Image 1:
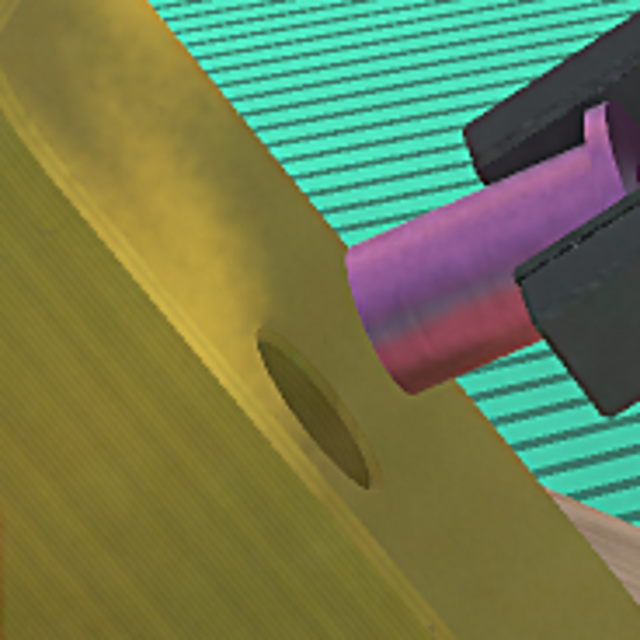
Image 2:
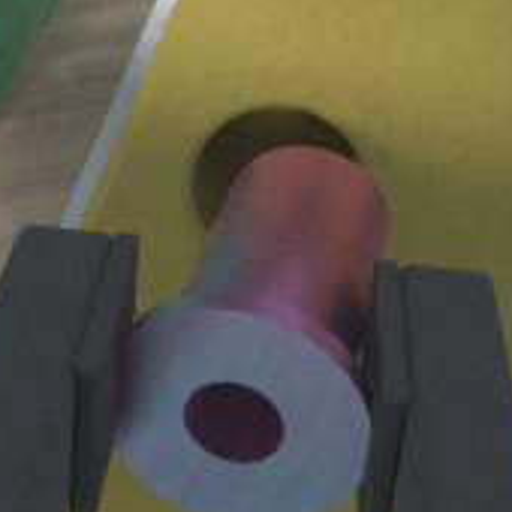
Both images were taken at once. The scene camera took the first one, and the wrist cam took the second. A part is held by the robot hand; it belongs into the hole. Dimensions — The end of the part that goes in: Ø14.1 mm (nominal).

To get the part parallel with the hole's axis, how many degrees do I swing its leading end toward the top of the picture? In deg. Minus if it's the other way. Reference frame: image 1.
-13
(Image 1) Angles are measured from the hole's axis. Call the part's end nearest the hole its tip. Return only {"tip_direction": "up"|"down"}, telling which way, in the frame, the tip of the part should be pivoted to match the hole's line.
{"tip_direction": "down"}
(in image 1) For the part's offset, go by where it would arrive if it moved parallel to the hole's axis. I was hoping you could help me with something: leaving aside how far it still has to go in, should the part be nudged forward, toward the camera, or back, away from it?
forward
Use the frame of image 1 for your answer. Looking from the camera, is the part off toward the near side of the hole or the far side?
Far side
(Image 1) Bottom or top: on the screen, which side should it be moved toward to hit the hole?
bottom
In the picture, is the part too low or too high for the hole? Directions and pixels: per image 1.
It's too high in the picture.
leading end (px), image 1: [383, 320]
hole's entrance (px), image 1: [320, 410]
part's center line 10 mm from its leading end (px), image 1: [486, 275]
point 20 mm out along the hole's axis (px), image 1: [501, 272]
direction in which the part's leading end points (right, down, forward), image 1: [-0.88, 0.36, 0.32]
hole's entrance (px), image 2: [278, 192]
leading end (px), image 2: [308, 218]
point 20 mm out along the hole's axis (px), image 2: [267, 292]
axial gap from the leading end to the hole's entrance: 9 mm
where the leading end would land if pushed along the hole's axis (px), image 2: [310, 178]
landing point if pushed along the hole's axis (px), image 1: [304, 381]
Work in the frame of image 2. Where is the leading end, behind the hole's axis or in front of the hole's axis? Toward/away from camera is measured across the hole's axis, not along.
in front
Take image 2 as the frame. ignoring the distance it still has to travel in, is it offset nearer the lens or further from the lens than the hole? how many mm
nearer the lens, 2 mm
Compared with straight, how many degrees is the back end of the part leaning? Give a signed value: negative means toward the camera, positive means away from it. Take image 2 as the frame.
+10°
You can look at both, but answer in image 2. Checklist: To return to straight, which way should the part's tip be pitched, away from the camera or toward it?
The tip should be pitched 10° away from the camera.
